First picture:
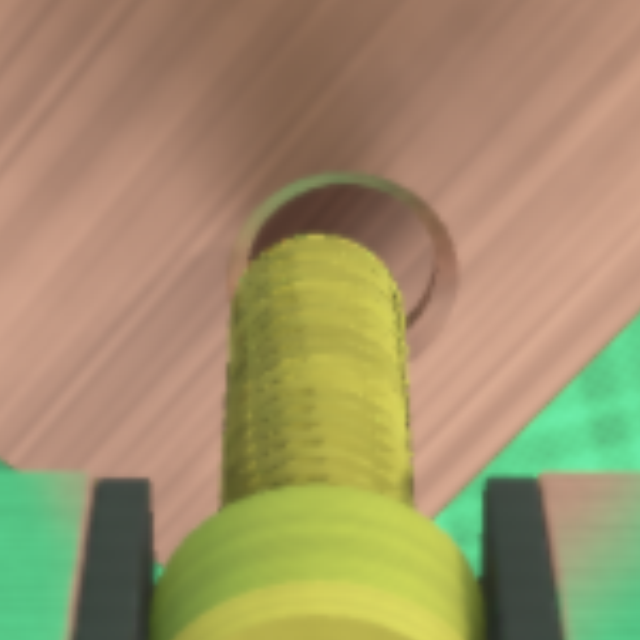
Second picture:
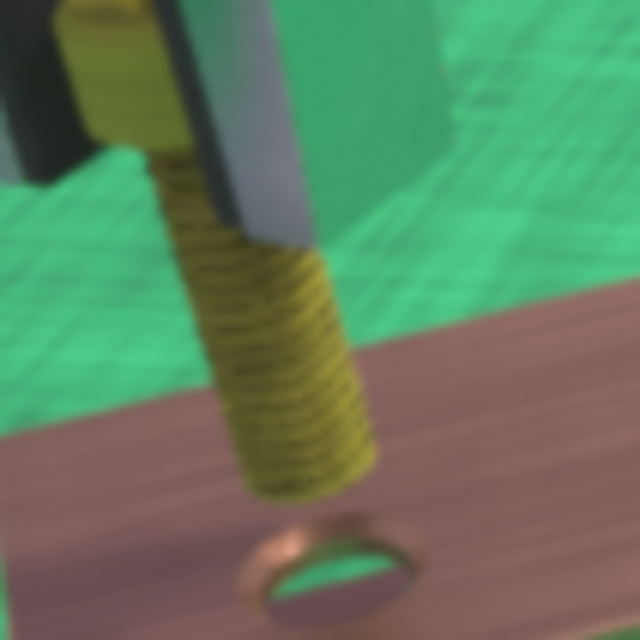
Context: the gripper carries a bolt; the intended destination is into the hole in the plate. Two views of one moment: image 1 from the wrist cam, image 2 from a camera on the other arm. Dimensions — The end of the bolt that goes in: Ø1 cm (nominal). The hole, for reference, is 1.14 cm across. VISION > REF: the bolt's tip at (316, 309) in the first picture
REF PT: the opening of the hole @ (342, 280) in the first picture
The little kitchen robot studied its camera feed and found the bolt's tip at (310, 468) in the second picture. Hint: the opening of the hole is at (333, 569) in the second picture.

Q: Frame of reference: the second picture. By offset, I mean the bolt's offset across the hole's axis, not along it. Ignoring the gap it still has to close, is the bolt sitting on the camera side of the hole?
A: No

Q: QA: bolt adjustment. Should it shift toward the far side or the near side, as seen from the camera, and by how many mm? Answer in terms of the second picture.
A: Near side, 3 mm

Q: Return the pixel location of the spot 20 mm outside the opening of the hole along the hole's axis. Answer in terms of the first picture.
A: (359, 451)

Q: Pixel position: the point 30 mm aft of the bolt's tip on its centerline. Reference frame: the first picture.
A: (317, 623)

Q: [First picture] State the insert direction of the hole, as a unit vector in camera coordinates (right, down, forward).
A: [-0.05, -0.59, 0.81]

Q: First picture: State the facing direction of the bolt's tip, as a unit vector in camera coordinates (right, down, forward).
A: [-0.01, -0.61, 0.79]

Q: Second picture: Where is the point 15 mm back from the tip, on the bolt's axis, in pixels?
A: (257, 287)

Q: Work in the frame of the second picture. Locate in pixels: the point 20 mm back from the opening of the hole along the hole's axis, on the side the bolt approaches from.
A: (276, 329)

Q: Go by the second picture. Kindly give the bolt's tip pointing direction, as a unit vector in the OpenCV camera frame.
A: [0.17, 0.85, 0.50]

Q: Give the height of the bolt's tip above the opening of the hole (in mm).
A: 7 mm

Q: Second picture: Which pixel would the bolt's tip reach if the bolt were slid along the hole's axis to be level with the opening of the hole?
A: (330, 550)

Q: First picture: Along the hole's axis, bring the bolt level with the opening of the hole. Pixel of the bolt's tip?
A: (312, 254)

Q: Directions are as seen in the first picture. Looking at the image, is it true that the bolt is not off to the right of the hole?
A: Yes

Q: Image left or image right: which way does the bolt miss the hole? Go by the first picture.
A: Image left

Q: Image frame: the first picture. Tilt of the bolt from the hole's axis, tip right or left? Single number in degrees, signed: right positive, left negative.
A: 2

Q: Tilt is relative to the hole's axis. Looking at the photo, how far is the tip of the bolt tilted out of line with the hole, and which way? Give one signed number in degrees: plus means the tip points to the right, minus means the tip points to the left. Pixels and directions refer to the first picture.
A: 2°
